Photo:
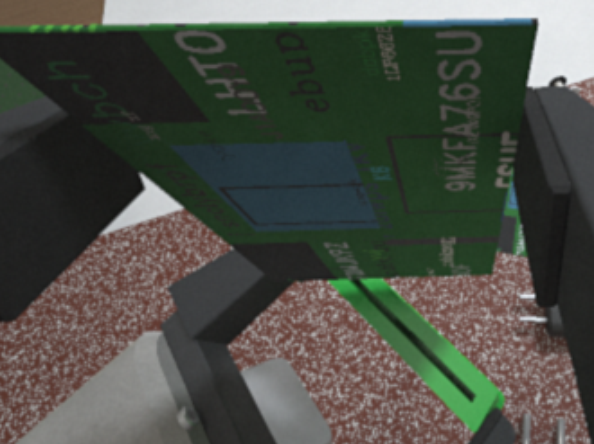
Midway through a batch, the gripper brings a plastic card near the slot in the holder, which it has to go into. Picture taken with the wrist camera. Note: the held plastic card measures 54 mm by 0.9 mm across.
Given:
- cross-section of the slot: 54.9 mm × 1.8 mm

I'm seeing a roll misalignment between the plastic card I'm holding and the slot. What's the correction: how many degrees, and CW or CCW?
40° CW
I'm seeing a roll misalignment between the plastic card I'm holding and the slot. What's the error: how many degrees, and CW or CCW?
40° CCW
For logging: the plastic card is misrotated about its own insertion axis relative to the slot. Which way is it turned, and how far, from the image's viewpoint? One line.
counterclockwise 40 degrees
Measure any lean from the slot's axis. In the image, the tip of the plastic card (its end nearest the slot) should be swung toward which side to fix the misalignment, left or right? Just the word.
right
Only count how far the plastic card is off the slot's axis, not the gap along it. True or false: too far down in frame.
False
